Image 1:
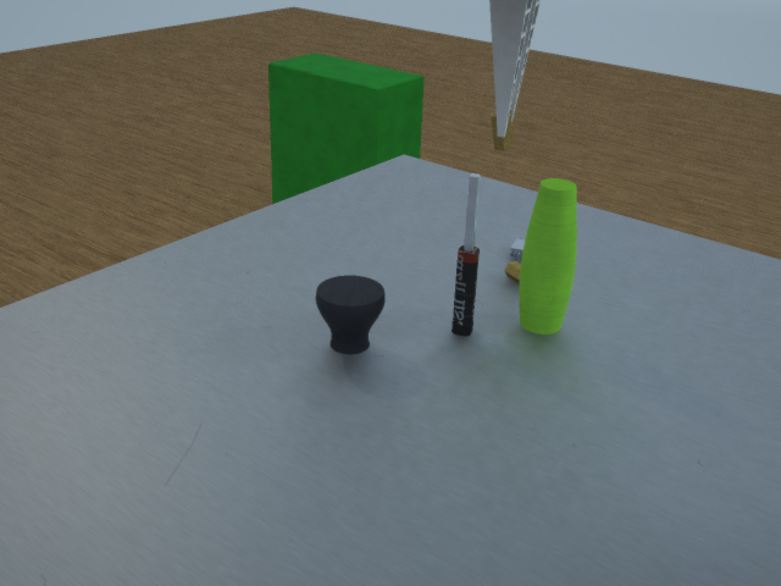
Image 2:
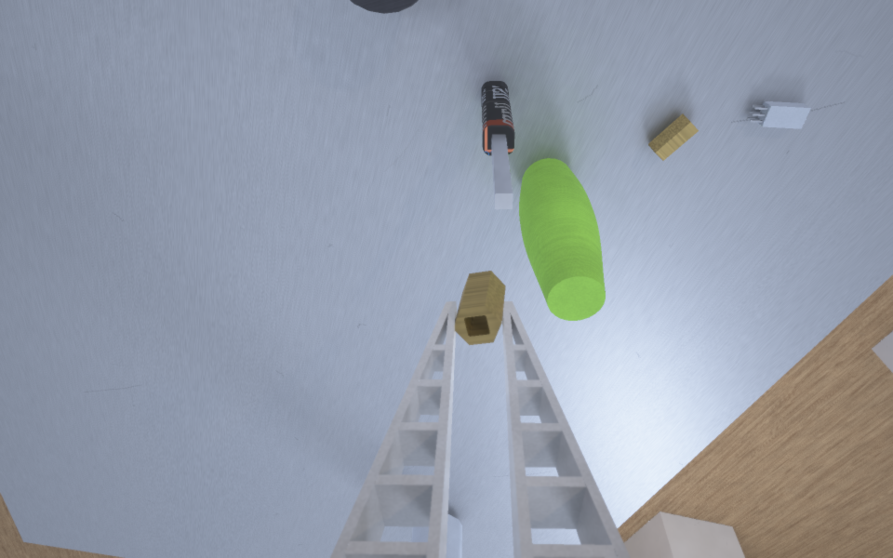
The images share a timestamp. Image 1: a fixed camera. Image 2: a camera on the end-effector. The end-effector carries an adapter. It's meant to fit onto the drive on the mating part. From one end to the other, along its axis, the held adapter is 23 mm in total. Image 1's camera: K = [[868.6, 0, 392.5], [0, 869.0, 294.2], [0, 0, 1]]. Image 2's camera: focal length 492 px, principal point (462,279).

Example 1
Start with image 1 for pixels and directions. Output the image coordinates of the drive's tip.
(475,175)
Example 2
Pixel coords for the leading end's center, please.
(504,147)
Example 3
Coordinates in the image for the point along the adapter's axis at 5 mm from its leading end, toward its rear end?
(503,139)
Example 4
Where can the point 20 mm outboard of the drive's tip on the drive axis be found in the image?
(477,147)
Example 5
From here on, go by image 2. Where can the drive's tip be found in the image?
(503,201)
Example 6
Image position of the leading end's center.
(484,288)
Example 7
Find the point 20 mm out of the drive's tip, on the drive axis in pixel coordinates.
(506,231)
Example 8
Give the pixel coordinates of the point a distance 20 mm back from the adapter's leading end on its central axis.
(478,320)
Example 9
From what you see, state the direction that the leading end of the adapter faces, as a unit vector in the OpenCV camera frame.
[0.13, -0.46, 0.88]
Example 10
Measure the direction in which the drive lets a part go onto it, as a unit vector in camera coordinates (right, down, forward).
[0.02, -0.61, 0.80]
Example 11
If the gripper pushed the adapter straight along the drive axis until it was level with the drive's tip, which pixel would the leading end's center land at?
(483,247)
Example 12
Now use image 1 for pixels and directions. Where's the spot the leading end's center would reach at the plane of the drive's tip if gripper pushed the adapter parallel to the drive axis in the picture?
(500,182)
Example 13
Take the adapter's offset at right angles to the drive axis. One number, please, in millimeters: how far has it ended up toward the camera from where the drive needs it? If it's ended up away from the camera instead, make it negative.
+10.8 mm
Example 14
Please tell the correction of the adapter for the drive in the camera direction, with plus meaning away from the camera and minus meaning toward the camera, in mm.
+10.8 mm
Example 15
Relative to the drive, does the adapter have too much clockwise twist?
No.
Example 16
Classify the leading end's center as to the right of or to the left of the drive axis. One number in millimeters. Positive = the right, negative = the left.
17.9
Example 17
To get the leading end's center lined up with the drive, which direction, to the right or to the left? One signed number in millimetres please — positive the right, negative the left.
-17.9
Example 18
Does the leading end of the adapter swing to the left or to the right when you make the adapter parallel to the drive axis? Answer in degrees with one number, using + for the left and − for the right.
11
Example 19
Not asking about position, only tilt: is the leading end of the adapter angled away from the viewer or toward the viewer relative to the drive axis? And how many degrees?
away, 4°
